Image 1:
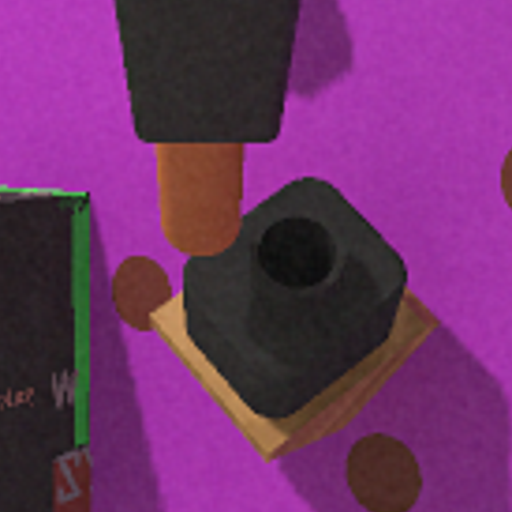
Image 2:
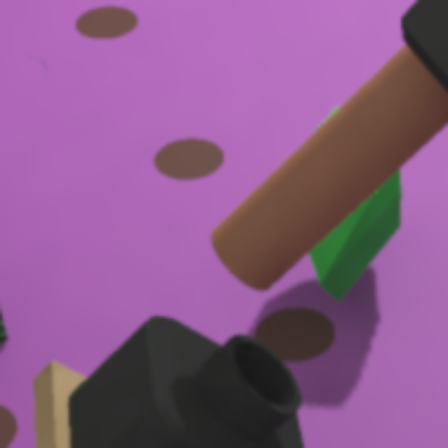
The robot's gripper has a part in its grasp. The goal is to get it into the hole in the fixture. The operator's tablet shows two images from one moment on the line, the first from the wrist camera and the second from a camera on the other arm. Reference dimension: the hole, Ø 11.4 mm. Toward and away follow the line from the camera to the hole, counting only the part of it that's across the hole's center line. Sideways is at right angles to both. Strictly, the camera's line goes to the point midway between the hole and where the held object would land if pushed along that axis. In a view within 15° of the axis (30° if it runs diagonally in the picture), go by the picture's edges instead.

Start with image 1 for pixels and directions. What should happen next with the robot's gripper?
Shift the part 14.0 mm right. Then slide it straight in.
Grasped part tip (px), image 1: (200, 220)
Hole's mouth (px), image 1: (297, 252)
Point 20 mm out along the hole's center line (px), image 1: (306, 186)
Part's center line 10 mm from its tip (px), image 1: (200, 185)
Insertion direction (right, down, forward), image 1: [0.00, 0.43, 0.90]
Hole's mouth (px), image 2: (265, 373)
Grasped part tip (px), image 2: (241, 259)
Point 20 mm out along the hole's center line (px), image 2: (363, 285)
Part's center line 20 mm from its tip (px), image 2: (340, 165)
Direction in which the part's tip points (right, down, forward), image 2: [-0.71, 0.59, 0.40]
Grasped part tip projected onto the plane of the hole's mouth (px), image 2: (201, 297)
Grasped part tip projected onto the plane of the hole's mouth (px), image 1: (201, 246)

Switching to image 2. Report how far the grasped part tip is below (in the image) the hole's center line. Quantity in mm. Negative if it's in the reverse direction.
-13.9

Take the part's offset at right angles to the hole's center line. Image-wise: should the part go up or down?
Down
